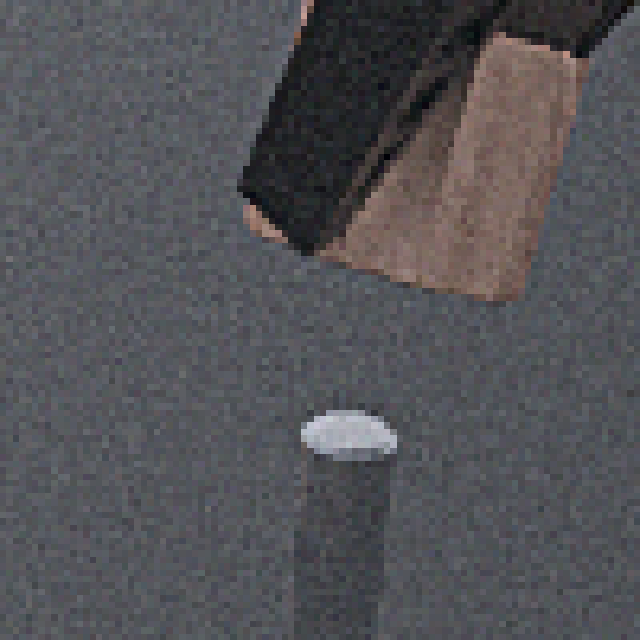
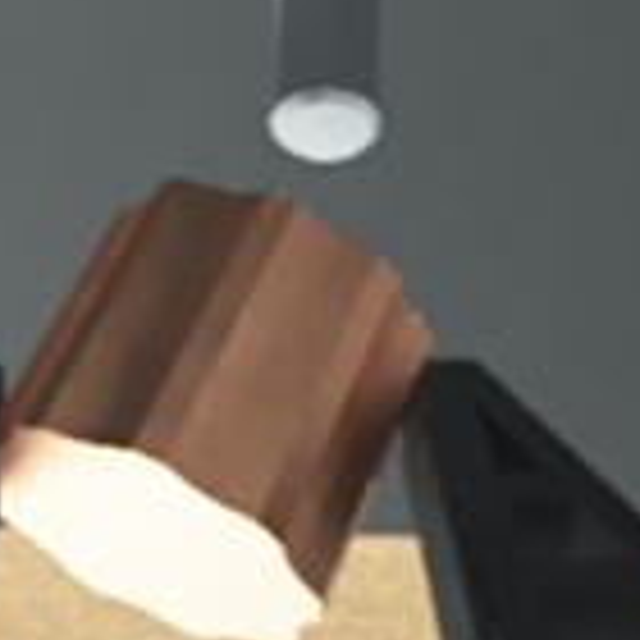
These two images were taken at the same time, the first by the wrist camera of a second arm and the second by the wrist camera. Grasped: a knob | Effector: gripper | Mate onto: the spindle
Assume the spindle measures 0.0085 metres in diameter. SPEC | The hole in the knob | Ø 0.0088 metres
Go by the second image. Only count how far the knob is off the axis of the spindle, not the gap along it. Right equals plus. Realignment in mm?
3.9 mm

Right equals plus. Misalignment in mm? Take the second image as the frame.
-3.9 mm

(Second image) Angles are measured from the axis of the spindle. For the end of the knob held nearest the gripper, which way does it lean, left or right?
left

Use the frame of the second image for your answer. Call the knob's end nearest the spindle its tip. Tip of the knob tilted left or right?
Right
